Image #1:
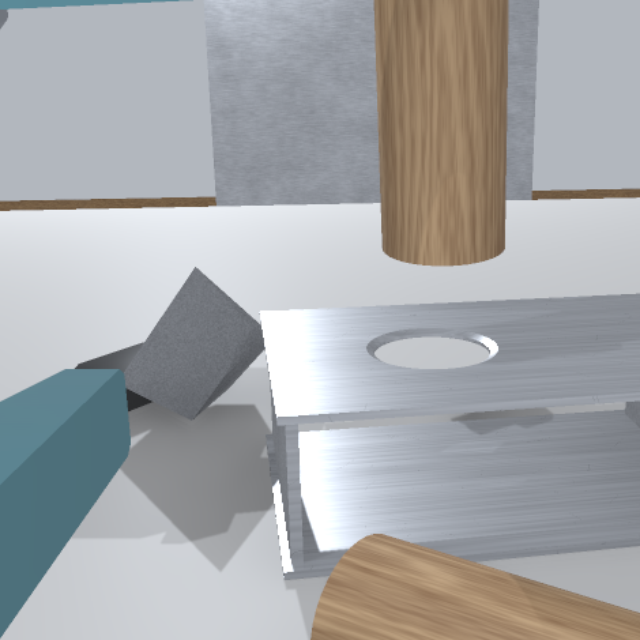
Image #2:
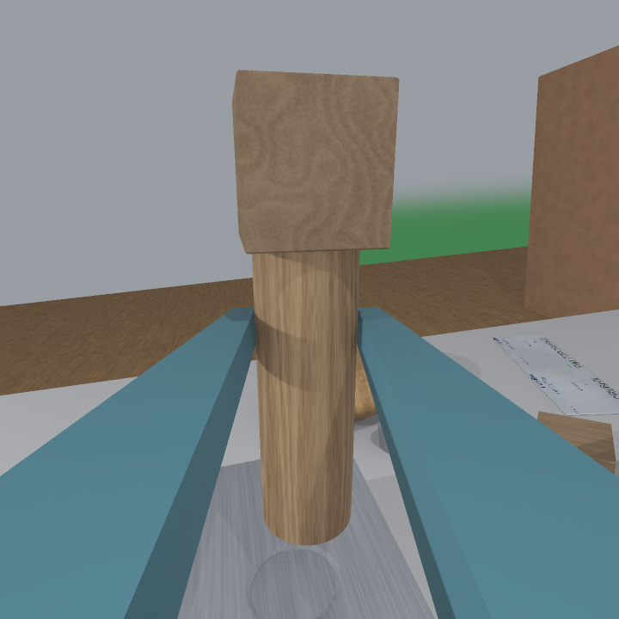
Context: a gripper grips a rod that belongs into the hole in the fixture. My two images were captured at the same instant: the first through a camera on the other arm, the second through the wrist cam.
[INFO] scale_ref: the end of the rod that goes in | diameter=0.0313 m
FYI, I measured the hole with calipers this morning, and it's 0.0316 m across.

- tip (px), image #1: [443, 246]
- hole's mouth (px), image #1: [432, 347]
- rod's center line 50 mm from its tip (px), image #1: [441, 42]
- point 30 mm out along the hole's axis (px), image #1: [432, 238]
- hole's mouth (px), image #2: [293, 581]
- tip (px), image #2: [307, 508]
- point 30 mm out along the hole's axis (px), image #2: [285, 515]
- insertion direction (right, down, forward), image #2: [0.08, 0.96, 0.28]
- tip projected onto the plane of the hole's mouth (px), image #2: [313, 573]
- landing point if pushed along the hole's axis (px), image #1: [442, 356]
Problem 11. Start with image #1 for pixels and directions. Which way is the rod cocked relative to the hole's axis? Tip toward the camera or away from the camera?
away
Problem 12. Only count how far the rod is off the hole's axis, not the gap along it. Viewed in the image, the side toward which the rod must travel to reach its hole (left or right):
Left
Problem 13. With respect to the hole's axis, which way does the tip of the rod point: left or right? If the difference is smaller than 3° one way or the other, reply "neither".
neither
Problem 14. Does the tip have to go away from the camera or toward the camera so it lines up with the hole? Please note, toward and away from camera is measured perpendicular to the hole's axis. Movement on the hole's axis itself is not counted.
away
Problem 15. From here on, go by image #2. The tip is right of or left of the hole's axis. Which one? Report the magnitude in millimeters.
right, 7.9 mm
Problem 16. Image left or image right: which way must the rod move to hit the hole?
Image left
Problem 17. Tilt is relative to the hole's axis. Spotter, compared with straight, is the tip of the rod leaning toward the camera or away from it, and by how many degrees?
Away from the camera, 2°
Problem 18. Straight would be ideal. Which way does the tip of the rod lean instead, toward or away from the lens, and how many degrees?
Away from the lens, 2°
